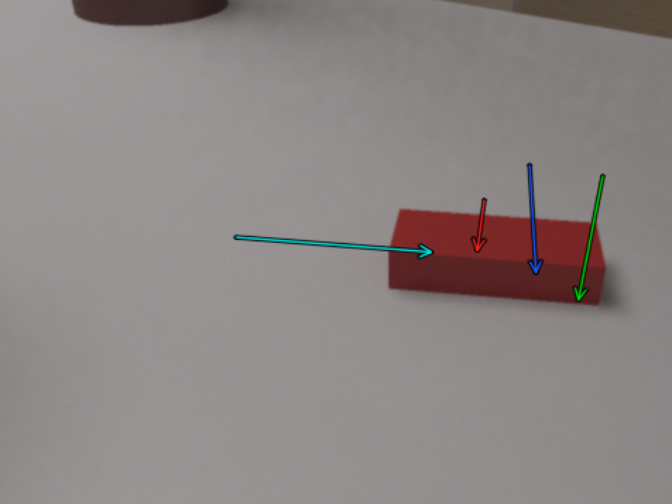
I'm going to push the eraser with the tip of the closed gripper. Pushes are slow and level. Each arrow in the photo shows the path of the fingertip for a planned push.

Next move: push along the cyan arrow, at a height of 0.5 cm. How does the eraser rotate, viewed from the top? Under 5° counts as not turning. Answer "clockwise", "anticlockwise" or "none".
none
